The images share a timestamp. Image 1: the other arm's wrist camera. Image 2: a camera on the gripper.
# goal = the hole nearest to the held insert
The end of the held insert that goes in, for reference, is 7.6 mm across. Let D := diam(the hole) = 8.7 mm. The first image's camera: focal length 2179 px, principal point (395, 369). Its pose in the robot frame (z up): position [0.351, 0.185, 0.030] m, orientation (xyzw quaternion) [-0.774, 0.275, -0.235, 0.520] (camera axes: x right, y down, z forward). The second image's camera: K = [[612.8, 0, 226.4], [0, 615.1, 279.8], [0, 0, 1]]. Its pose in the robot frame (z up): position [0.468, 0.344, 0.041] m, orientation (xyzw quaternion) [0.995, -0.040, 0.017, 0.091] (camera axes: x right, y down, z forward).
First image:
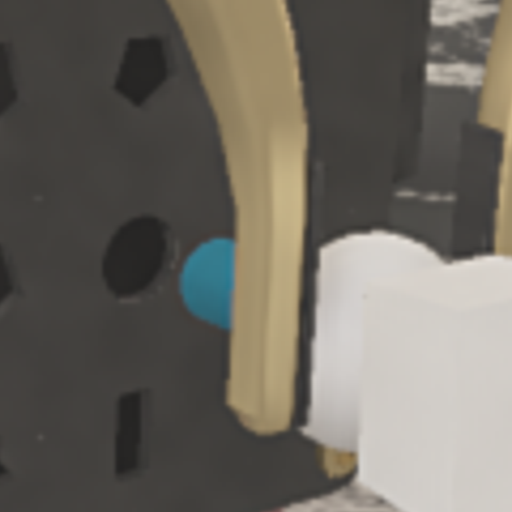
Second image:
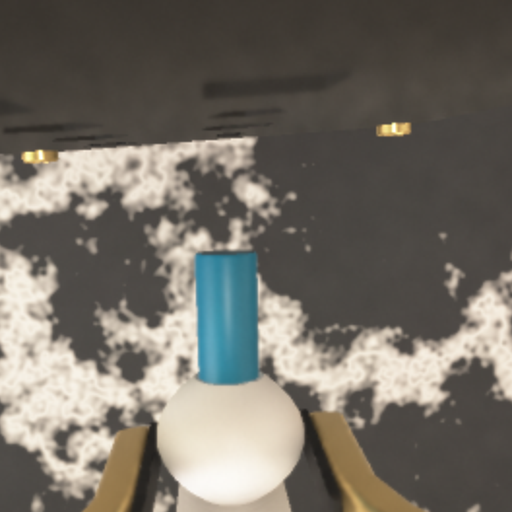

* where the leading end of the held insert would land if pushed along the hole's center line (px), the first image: (119, 235)
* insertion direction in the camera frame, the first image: [-0.67, -0.31, 0.68]

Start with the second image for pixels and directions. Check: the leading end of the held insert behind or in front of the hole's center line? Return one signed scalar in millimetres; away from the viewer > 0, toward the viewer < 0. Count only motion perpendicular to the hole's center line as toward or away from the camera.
-3

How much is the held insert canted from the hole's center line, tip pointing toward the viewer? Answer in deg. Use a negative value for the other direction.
-3

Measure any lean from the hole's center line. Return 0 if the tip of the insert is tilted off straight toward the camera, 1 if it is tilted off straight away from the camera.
1
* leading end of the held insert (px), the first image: (213, 278)
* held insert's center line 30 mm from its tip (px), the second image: (231, 485)
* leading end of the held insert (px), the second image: (225, 252)

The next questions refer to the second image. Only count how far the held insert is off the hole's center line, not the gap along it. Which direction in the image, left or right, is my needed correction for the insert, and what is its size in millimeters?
Right, 3 mm
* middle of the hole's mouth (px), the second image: (237, 126)
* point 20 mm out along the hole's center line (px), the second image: (248, 286)
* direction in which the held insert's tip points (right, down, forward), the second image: [-0.03, -0.99, -0.13]
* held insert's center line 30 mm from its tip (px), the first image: (422, 365)

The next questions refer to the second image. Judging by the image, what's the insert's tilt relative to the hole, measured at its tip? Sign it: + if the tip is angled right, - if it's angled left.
3°
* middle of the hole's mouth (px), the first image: (140, 259)
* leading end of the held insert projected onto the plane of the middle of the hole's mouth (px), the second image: (216, 126)

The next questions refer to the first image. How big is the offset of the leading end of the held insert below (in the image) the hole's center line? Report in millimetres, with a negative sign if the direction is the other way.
-1

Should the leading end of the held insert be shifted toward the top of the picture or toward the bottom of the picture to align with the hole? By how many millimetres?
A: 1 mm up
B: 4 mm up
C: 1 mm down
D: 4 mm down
C

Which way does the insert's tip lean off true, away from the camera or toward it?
Away

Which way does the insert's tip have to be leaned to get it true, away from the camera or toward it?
Toward
